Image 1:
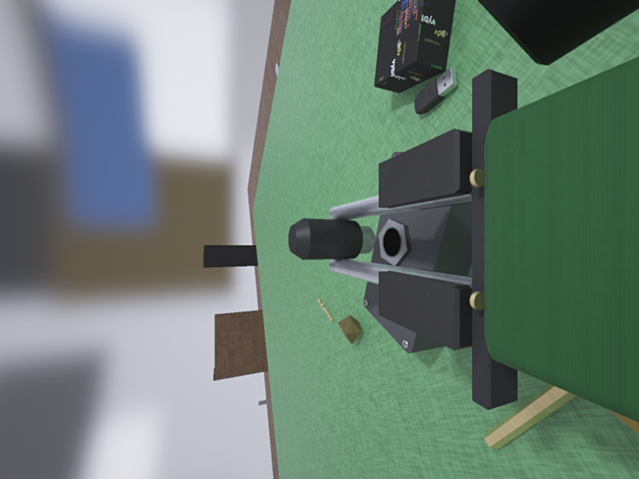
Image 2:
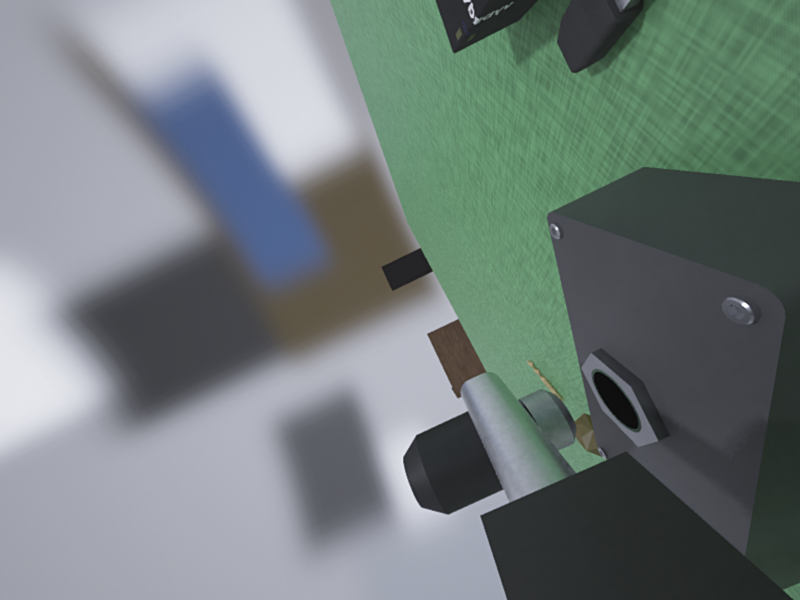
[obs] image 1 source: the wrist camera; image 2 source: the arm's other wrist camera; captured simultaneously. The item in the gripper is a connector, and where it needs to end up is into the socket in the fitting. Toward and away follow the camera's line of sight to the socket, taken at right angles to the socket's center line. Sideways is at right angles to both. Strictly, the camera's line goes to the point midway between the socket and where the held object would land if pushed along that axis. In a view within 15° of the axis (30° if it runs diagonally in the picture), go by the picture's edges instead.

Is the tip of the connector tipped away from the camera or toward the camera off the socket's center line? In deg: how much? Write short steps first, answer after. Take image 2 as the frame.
Tip at [563, 412]
50 mm back along its center line: [428, 474]
If it were straight, that would be at [428, 473]
The difference has a component of 0.4 px toward the camera
At about 0.5 px/mm, that's 0.4 / 0.5 = 0.8 mm
Its tail end leans asin(0.8 / 50) = 1° that way, so its tip points away from the camera
So: Away, 1°
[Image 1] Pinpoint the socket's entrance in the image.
[391, 242]
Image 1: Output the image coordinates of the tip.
[370, 239]
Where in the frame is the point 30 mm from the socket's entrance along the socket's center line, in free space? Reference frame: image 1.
[353, 242]
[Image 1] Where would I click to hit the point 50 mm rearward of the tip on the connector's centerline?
[301, 239]
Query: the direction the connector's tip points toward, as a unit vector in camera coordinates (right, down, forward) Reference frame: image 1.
[0.92, 0.01, 0.39]
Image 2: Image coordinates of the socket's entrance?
[614, 399]
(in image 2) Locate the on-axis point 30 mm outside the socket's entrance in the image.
[530, 437]
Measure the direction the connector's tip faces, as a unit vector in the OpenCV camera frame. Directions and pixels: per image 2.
[0.90, -0.43, -0.03]
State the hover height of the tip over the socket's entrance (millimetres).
15.9 mm
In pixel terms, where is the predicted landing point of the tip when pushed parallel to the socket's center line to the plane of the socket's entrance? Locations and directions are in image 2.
[607, 392]
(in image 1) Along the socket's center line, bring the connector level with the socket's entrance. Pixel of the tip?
[389, 239]
